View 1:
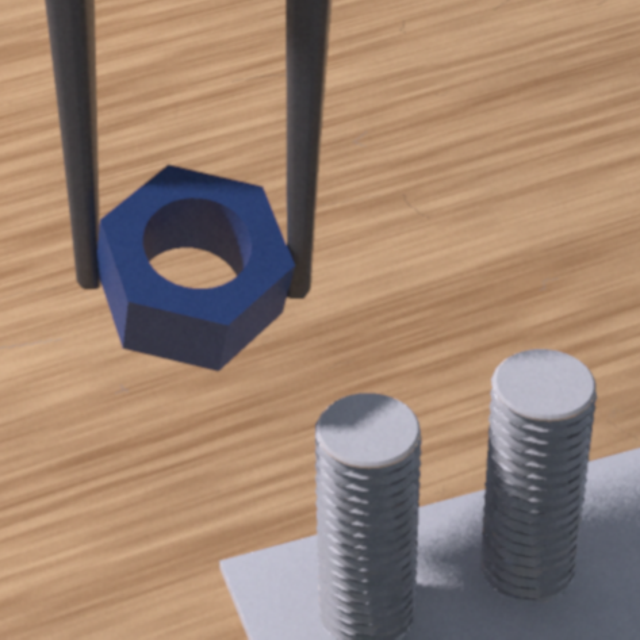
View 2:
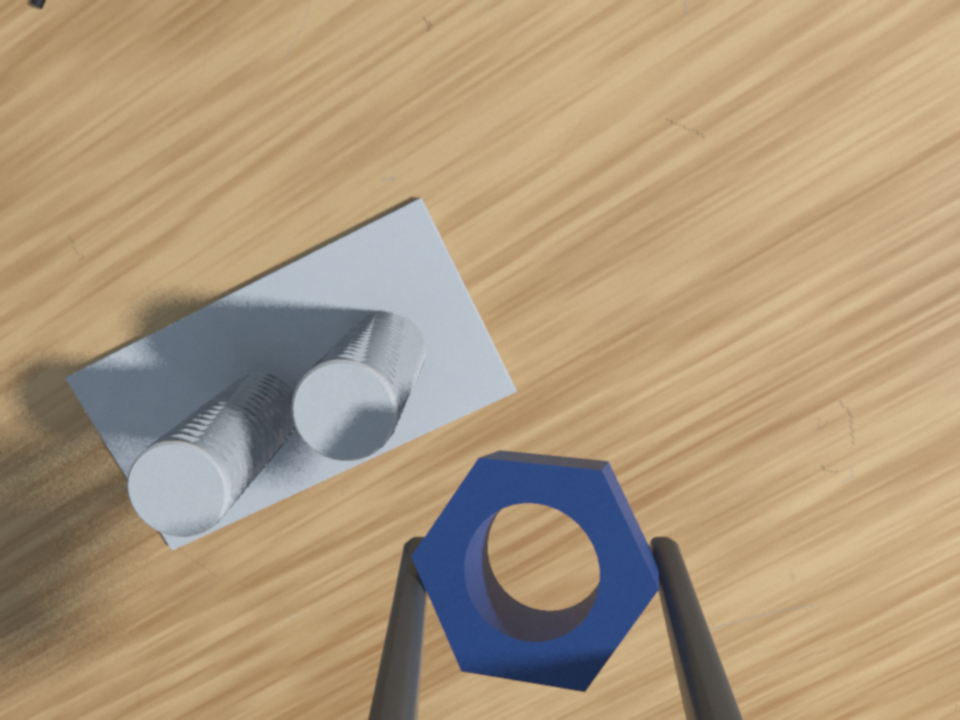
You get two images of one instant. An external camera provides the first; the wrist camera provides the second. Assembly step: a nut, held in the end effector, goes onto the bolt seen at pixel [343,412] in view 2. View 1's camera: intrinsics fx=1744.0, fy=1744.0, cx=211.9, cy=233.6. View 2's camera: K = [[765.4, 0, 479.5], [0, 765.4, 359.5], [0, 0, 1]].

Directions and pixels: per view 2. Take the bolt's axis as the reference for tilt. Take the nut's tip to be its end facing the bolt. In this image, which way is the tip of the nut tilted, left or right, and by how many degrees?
Right, 14 degrees

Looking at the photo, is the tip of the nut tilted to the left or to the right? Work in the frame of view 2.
To the right.

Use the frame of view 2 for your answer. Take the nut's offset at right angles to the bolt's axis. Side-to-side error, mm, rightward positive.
40 mm

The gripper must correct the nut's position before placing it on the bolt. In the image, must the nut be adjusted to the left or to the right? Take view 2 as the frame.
To the left

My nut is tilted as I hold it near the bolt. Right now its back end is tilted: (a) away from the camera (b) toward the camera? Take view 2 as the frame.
b

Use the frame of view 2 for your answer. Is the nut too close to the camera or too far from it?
Too far

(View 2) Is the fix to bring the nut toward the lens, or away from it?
Toward the lens, 12 mm.

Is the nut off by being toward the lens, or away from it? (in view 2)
Away from the lens, 12 mm.
